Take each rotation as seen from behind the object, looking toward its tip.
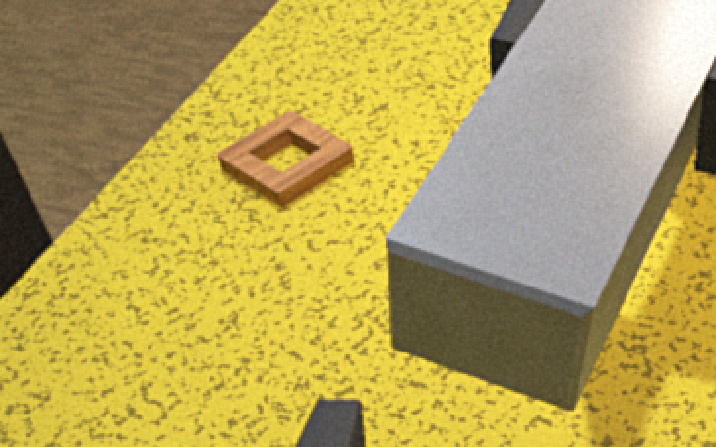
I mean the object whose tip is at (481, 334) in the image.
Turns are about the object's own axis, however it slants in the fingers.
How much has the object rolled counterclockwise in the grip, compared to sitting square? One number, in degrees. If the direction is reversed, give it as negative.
7
